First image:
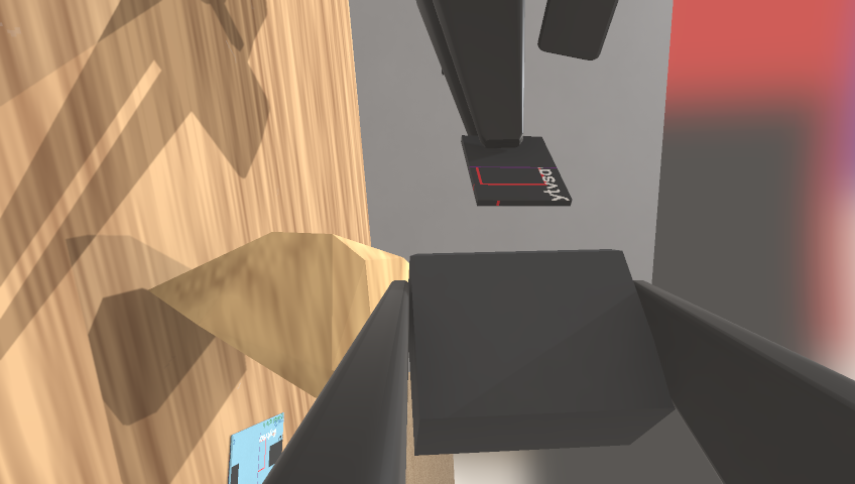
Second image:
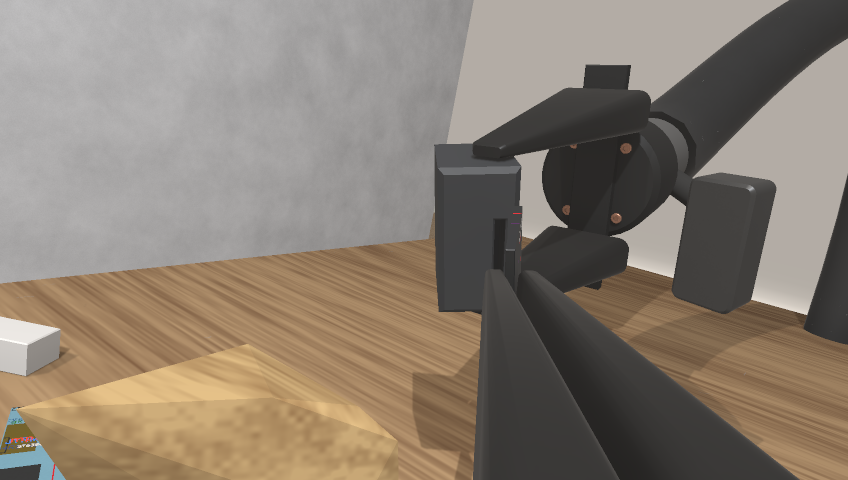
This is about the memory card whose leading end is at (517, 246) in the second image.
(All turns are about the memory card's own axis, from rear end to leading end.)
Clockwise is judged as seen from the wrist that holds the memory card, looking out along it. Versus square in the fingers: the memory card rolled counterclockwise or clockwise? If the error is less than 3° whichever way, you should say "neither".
counterclockwise
